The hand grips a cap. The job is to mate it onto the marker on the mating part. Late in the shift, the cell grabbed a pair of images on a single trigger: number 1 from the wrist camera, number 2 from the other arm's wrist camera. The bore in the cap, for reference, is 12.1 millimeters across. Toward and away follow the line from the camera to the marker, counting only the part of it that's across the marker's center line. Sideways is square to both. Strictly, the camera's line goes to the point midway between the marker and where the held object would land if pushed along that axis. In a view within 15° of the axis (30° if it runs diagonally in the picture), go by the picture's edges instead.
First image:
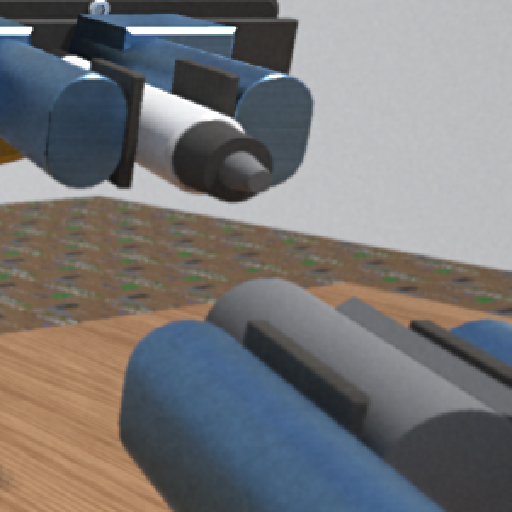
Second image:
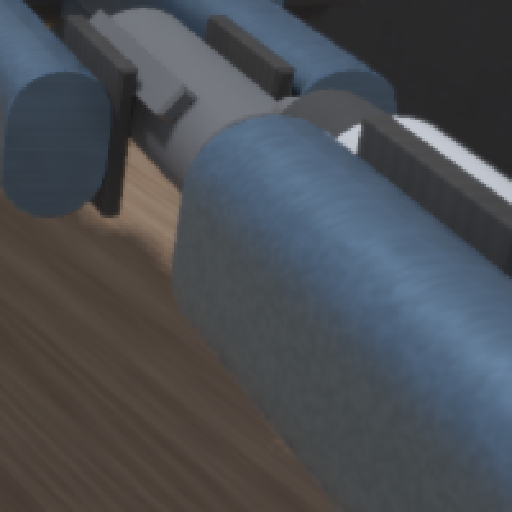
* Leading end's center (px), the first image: (257, 330)
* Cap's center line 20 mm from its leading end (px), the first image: (355, 405)
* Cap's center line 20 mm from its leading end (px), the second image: (182, 104)
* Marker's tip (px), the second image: (290, 113)

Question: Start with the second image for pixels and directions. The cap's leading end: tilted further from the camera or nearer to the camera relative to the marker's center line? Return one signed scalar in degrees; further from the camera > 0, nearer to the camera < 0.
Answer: 0
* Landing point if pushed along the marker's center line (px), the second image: (342, 254)
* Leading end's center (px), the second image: (258, 176)
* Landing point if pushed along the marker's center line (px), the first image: (193, 281)
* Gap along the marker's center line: 17.6 mm
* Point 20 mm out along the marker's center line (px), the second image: (200, 39)
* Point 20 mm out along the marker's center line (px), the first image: (348, 224)
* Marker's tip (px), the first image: (260, 181)

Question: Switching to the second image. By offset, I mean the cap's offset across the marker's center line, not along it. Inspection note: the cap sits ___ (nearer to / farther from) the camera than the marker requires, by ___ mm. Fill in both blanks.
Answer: Farther from, 15.2 mm

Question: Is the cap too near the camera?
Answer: No

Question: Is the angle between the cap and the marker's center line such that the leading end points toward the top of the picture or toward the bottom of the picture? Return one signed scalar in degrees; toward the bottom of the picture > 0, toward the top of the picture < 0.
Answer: 0
